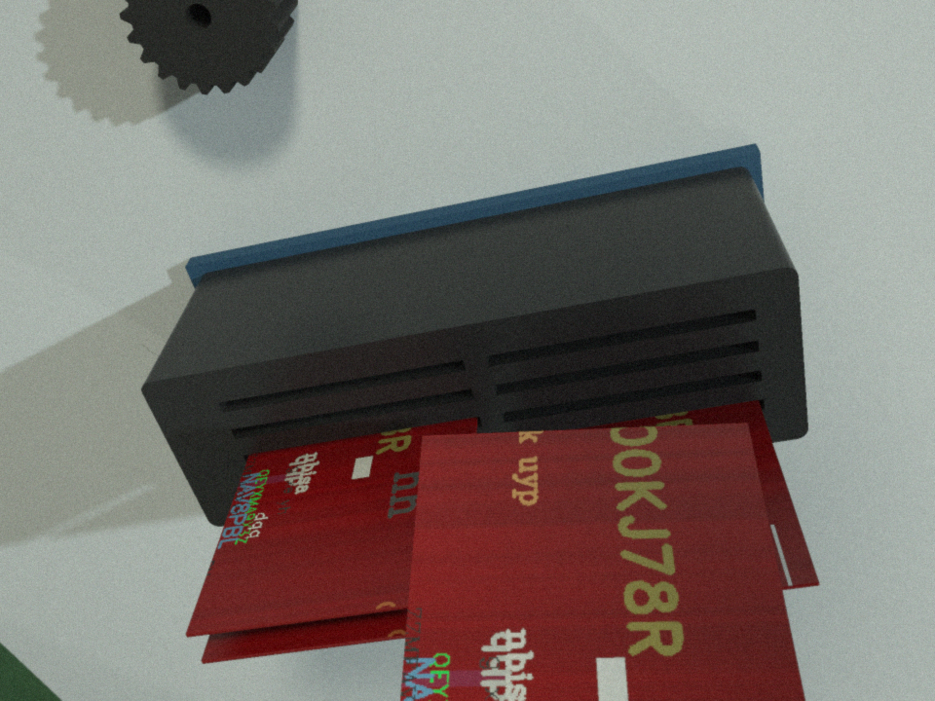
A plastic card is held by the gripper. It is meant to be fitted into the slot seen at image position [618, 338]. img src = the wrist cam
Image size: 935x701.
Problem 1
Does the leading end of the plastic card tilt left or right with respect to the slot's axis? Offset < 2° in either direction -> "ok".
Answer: ok
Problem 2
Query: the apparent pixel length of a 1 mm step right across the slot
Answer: 4.9
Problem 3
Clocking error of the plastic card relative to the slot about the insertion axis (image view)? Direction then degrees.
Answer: CW 8 deg
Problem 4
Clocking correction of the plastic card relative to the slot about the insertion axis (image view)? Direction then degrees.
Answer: CCW 8 deg
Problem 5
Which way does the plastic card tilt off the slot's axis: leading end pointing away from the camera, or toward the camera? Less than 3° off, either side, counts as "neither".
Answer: Toward
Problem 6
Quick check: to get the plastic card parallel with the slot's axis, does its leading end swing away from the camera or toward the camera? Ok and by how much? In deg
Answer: Away, 12°
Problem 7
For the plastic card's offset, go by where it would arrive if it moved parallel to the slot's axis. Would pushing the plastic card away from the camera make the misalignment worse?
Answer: No
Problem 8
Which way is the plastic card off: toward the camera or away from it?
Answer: Toward the camera, 10.3 mm.
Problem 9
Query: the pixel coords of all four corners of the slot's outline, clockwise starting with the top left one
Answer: (485, 356), (755, 309), (756, 320), (488, 366)
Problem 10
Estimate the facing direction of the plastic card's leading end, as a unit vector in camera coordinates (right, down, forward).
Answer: [0.03, -0.72, 0.69]
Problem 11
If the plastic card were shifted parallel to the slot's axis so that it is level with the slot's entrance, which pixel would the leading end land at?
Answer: (571, 301)
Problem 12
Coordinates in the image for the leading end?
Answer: (582, 430)
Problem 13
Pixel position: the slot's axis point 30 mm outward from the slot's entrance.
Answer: (631, 428)
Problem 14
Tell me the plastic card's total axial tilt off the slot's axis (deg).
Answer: 13°
